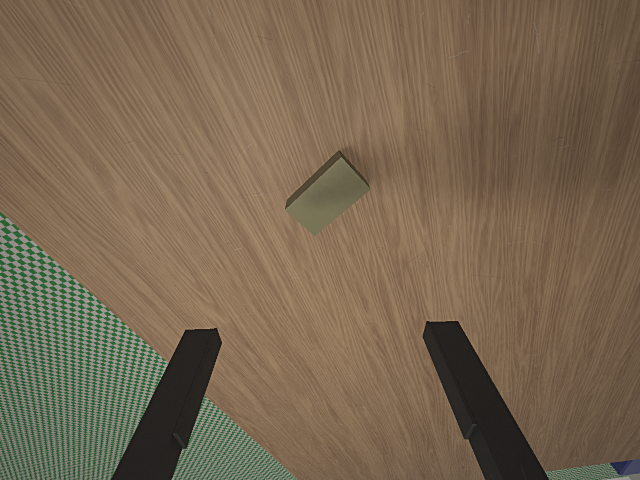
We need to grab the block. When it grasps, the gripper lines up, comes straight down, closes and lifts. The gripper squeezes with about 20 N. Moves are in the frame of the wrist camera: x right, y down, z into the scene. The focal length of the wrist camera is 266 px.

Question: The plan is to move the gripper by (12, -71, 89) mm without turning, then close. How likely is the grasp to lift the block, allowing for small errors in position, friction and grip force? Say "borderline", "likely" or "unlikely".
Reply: likely

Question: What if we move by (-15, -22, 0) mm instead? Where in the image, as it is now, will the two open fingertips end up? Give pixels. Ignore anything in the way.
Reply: (181, 279) and (385, 273)

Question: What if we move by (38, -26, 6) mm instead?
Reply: (315, 269) and (508, 263)
